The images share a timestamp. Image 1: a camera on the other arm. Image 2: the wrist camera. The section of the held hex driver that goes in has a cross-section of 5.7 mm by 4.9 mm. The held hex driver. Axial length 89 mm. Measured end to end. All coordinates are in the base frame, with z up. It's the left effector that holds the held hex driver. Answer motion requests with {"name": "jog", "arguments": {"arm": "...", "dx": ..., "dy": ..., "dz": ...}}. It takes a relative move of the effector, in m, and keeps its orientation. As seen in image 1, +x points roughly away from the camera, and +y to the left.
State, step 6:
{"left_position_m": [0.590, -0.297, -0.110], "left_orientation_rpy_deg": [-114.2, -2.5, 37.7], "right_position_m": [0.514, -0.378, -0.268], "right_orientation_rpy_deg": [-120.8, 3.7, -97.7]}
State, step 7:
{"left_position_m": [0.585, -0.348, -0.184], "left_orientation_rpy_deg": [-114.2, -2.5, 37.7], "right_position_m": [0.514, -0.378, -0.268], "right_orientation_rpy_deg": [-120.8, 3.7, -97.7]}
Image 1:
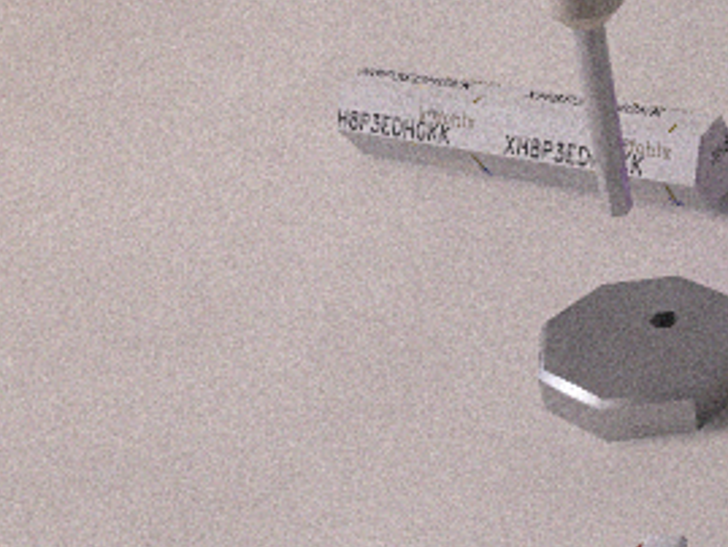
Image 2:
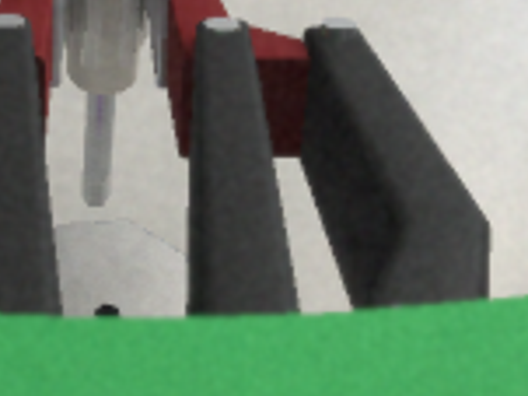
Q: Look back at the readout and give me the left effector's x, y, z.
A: [0.585, -0.348, -0.184]
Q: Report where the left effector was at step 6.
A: [0.590, -0.297, -0.110]
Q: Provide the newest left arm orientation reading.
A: [-114.2, -2.5, 37.7]
